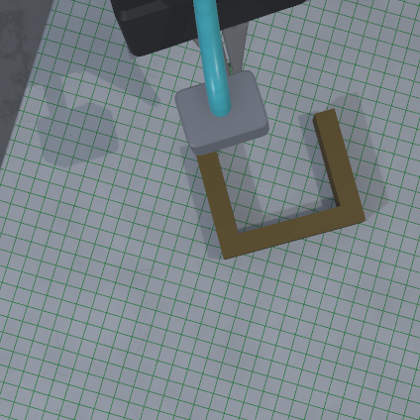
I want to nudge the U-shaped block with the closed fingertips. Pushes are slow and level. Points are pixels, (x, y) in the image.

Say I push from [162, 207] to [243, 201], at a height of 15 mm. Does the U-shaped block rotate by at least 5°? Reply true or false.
false

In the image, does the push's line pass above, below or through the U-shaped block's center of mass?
Through it

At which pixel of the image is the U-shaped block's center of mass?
[282, 199]

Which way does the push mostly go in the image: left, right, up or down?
right
